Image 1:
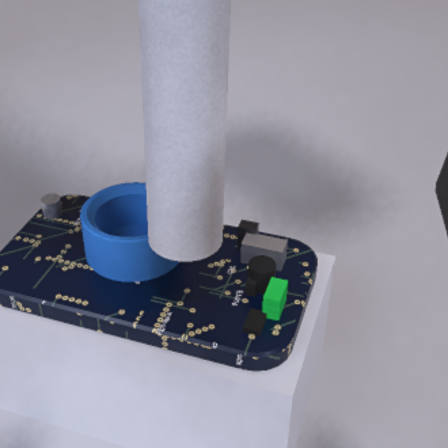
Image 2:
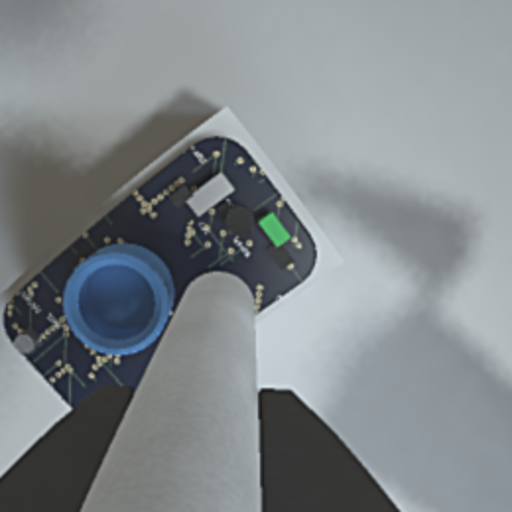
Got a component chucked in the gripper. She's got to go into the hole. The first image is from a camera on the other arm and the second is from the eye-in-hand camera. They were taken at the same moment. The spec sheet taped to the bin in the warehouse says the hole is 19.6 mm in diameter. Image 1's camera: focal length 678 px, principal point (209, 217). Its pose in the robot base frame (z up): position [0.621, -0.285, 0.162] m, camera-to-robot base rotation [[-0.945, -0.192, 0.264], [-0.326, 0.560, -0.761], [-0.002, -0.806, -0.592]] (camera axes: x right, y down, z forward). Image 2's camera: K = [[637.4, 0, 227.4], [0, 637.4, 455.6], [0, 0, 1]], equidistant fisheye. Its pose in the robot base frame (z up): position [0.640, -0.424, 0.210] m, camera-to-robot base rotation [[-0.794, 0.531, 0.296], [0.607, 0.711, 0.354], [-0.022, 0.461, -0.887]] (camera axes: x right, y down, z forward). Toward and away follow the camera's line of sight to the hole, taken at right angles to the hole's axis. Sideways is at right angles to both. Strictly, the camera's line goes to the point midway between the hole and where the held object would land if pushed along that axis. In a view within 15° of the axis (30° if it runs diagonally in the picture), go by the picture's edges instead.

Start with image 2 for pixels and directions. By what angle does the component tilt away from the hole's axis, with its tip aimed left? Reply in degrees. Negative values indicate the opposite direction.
-1

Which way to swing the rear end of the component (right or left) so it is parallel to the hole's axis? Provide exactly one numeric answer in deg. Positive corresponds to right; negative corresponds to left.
1

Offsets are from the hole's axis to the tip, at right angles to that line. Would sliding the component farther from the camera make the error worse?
No

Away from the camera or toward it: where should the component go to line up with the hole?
Away from it

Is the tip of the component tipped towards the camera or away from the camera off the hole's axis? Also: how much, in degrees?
1° away

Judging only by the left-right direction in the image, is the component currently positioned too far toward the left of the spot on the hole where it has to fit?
No

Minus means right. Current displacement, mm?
-22.6 mm
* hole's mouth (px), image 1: (131, 209)
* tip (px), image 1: (185, 238)
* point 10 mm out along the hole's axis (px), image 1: (129, 177)
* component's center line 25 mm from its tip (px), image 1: (185, 141)
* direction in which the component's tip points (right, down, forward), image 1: [-0.02, 0.82, 0.57]
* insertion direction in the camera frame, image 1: [0.00, 0.81, 0.59]
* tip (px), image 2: (218, 307)
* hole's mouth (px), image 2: (114, 304)
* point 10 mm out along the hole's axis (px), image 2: (106, 315)
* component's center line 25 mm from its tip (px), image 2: (212, 335)
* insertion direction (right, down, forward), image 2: [0.02, -0.46, 0.89]
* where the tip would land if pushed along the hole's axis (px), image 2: (219, 300)
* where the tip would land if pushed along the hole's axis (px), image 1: (186, 261)

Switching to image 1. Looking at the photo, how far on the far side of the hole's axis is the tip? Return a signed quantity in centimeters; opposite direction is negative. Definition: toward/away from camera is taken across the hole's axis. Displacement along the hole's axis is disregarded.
-2.23

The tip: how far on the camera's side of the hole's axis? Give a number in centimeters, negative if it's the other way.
2.23
